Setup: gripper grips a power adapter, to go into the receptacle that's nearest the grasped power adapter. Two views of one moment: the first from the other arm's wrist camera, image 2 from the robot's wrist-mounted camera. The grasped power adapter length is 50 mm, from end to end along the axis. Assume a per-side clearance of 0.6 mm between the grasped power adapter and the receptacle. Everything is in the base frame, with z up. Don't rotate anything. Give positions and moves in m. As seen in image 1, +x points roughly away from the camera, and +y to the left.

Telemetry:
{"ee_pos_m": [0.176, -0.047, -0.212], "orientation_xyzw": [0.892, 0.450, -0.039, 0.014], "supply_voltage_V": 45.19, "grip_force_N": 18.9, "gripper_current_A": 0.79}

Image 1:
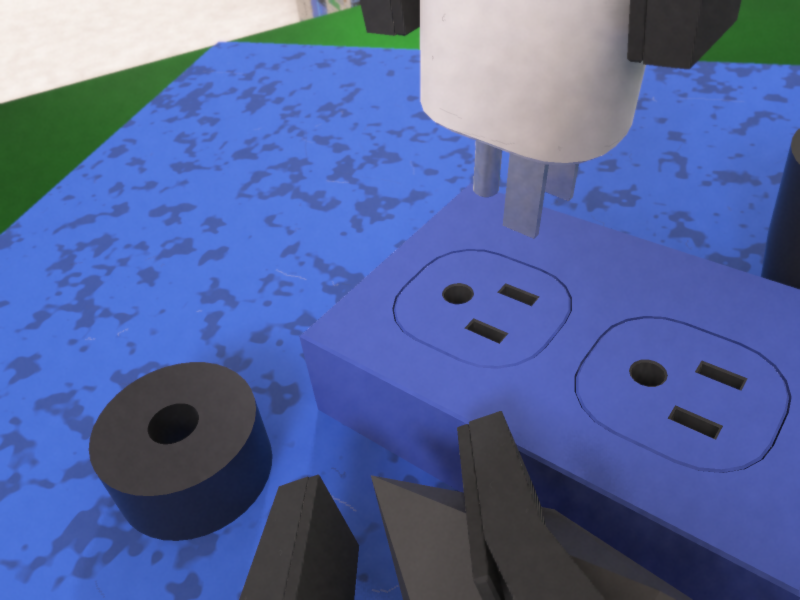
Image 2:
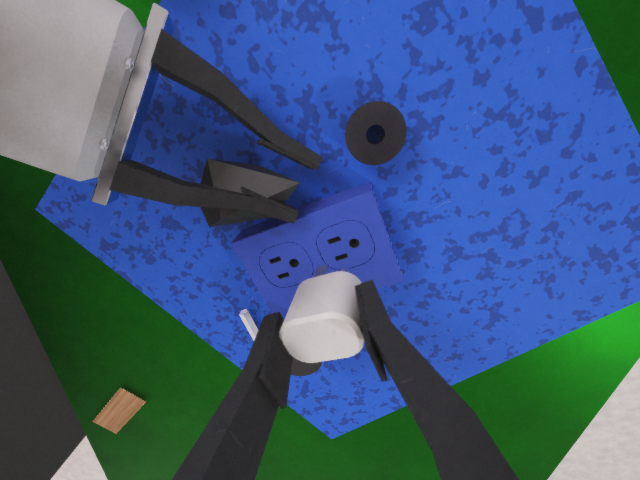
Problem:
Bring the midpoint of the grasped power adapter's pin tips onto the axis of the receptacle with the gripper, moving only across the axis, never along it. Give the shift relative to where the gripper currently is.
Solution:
[0.002, 0.006, 0.000]

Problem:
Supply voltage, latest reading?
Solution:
45.19 V
